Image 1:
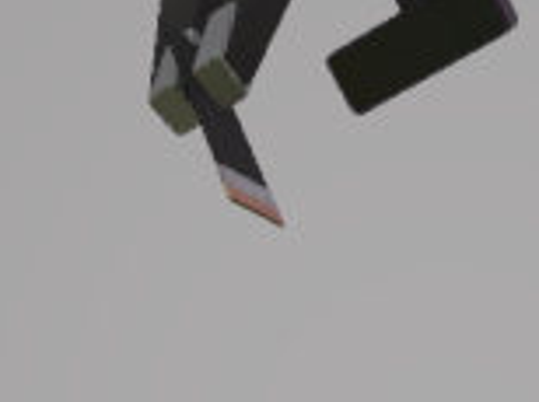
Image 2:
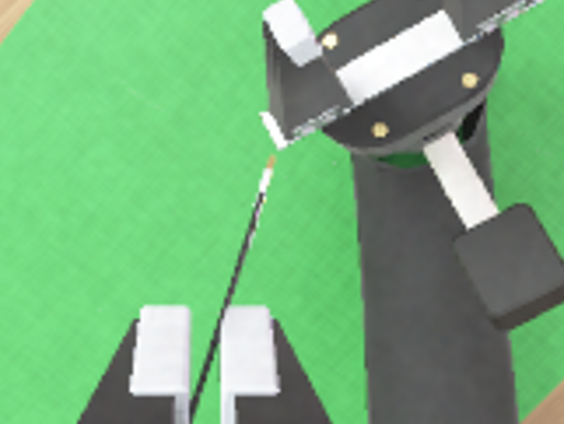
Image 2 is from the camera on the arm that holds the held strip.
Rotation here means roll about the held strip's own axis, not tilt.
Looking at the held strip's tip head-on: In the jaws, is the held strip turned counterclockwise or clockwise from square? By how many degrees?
10° counterclockwise

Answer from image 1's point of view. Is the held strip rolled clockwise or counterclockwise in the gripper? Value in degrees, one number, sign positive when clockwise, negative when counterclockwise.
-10
